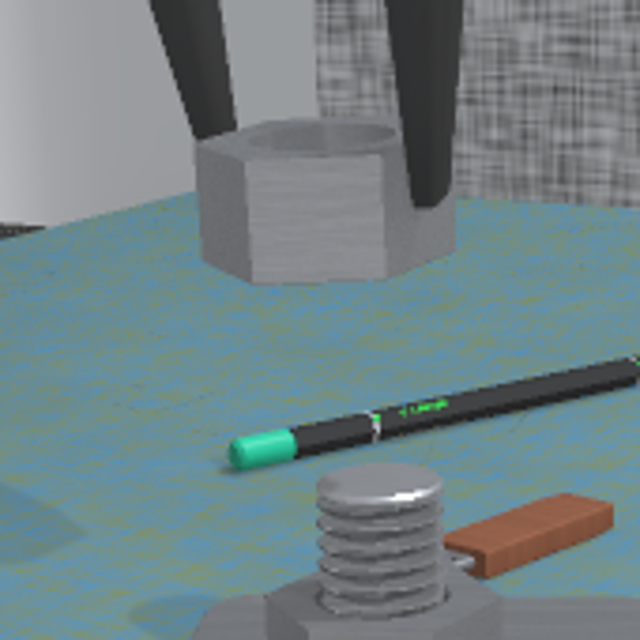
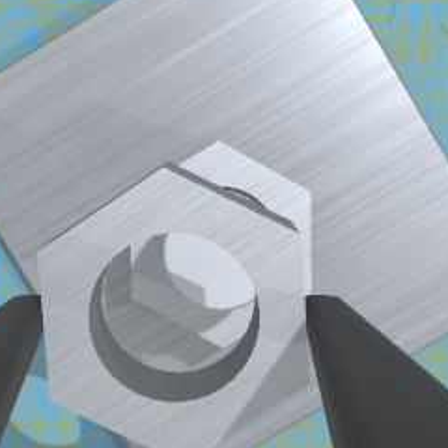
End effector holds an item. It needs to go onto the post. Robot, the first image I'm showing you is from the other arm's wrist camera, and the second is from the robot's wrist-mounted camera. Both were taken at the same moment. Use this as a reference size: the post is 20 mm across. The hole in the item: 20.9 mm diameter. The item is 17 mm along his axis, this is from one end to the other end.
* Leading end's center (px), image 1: (328, 257)
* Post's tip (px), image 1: (379, 479)
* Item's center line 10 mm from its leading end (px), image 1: (324, 187)
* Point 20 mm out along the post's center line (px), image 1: (376, 347)
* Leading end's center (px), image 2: (177, 296)
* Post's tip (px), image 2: (220, 253)
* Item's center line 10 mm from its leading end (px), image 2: (175, 308)
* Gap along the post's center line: 33.2 mm
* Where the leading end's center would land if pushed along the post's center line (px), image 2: (185, 273)
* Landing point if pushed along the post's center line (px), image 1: (336, 479)

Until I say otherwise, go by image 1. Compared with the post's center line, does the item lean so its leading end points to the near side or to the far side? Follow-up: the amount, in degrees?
Far side, 2°

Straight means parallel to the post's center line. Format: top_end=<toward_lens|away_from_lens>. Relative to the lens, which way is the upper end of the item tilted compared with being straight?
top_end=toward_lens

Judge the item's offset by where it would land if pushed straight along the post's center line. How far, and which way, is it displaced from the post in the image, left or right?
6.6 mm left

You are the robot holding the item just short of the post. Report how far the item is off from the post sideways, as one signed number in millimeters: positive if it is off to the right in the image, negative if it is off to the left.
-6.6 mm

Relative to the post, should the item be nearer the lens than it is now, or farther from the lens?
Nearer
